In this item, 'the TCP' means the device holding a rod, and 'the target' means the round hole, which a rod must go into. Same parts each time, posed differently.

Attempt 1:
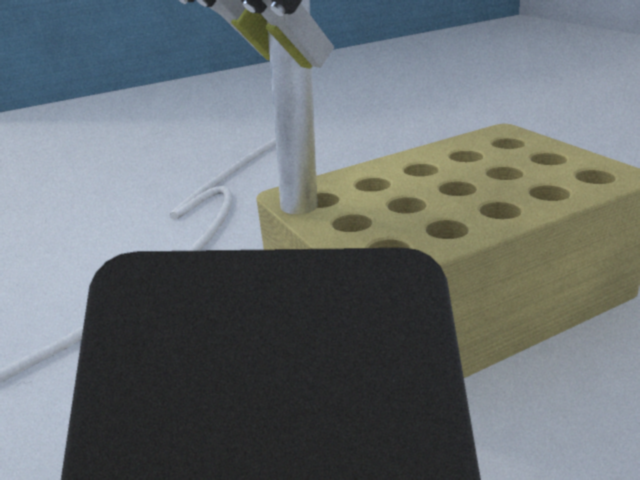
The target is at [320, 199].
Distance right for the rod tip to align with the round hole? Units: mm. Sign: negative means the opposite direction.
9.7
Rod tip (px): [298, 206]
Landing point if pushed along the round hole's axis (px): [299, 208]

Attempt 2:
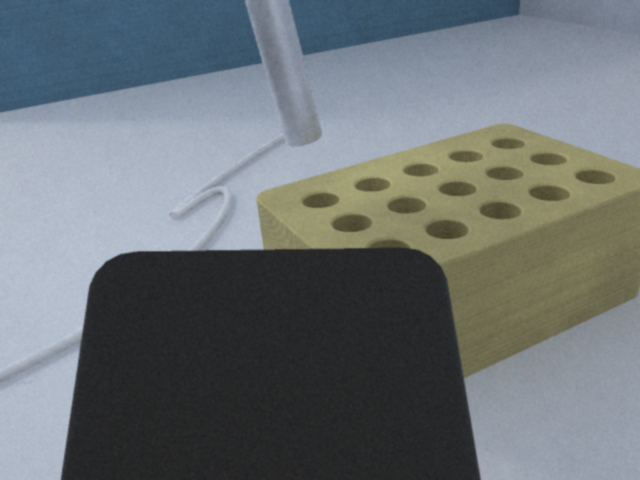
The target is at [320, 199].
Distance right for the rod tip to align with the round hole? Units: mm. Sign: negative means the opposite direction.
4.7
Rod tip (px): [304, 137]
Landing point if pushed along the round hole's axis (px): [310, 198]

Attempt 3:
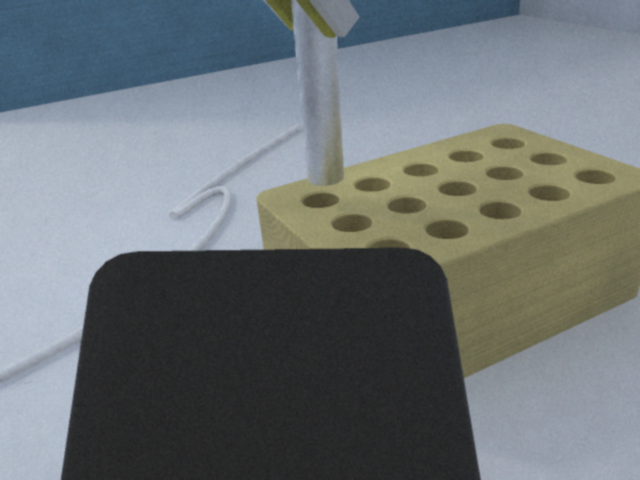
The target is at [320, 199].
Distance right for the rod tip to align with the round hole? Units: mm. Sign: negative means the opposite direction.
-2.9
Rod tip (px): [325, 176]
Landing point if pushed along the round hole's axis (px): [327, 200]

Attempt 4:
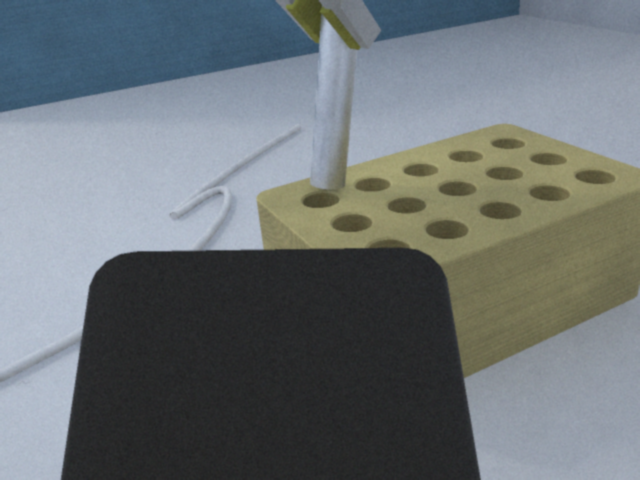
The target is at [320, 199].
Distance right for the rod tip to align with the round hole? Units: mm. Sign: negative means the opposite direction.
-3.5
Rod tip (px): [327, 183]
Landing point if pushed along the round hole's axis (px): [328, 189]

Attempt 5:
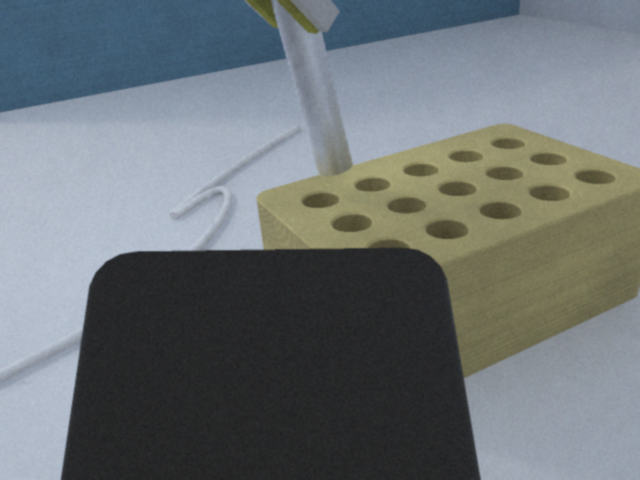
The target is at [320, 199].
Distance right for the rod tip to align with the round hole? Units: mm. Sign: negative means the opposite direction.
-7.3
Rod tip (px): [335, 167]
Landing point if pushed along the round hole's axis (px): [336, 192]
